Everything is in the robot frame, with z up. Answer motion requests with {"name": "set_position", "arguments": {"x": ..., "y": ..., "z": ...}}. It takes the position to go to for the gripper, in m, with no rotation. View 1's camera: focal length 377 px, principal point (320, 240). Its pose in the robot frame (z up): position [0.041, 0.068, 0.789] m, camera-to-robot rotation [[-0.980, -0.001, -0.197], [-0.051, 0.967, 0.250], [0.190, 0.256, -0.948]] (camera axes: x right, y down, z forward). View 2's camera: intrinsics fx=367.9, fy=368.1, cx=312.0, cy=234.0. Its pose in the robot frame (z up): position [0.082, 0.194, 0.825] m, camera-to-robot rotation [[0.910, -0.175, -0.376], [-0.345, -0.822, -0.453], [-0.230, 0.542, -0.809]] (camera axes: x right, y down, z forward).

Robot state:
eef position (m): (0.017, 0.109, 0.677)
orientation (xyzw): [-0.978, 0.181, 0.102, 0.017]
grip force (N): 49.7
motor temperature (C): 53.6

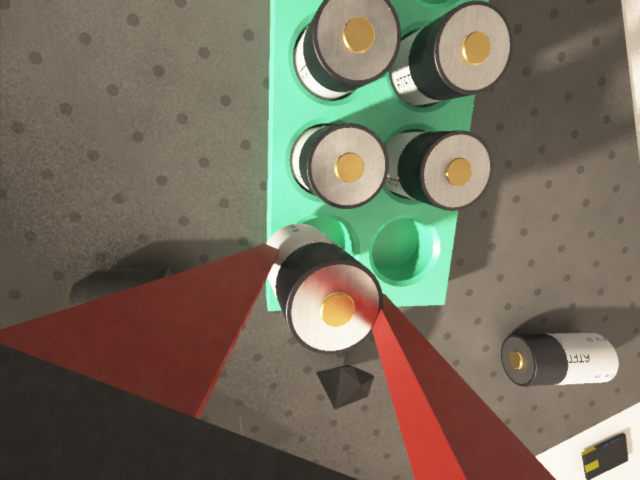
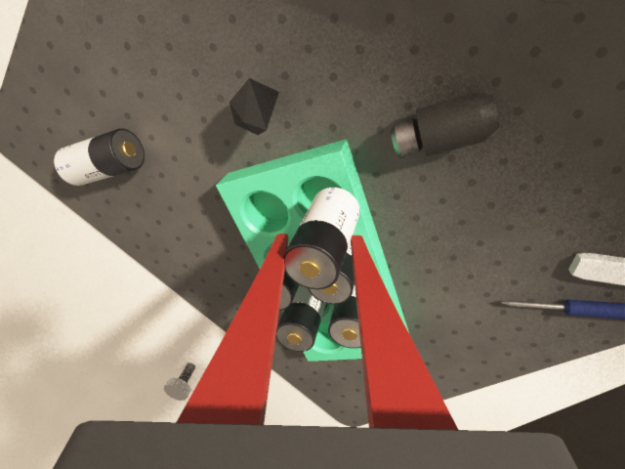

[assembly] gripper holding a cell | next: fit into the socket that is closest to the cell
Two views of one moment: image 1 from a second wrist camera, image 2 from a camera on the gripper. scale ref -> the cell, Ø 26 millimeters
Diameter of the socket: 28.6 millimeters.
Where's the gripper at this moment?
(0.017, 0.109, 0.677)
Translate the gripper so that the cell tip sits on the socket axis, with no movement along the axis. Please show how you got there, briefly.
Now at (0.017, 0.109, 0.677)
Move by (-0.012, 0.001, 0.000)
x: 0.017 - 0.012 = 0.005
y: 0.109 + 0.001 = 0.110
z: 0.677 + 0.000 = 0.677
Final answer: {"name": "set_position", "arguments": {"x": 0.005, "y": 0.110, "z": 0.677}}
